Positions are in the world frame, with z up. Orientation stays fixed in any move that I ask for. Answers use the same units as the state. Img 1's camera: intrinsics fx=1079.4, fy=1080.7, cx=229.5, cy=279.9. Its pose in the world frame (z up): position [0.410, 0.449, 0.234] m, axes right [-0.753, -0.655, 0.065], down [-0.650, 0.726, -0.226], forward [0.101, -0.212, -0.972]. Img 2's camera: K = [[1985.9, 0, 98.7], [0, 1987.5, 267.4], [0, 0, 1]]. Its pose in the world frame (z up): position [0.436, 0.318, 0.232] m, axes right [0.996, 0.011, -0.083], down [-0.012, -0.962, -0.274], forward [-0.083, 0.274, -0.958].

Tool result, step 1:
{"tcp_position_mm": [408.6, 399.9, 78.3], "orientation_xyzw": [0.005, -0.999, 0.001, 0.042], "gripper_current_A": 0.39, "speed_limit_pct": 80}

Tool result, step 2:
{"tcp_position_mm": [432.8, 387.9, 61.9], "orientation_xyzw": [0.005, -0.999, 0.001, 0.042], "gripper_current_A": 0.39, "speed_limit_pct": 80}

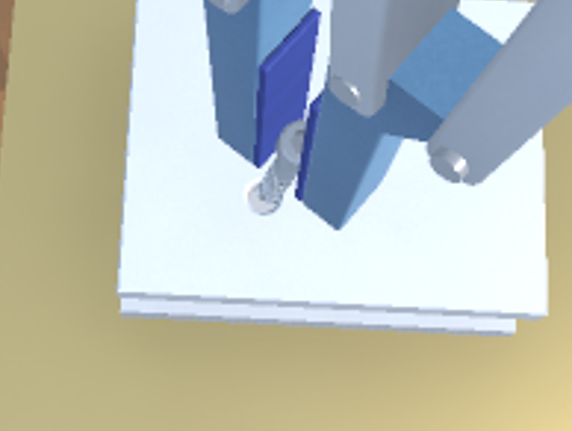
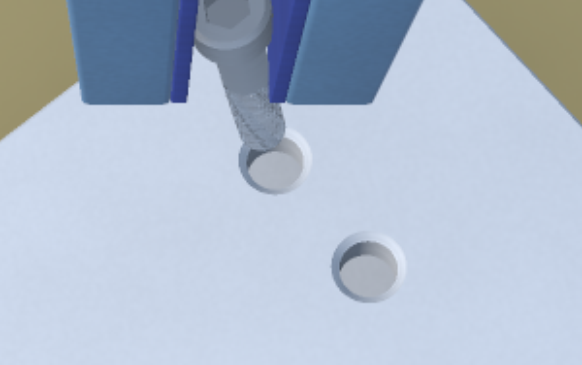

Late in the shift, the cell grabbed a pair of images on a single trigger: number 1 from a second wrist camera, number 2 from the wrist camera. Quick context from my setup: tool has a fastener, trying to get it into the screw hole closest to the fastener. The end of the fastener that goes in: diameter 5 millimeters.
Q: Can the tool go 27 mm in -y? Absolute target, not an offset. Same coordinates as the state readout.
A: [432.8, 360.9, 61.9]

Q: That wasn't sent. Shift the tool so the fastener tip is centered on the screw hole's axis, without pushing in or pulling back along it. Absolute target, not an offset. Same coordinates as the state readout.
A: [434.1, 387.2, 61.9]

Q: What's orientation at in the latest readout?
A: [0.005, -0.999, 0.001, 0.042]
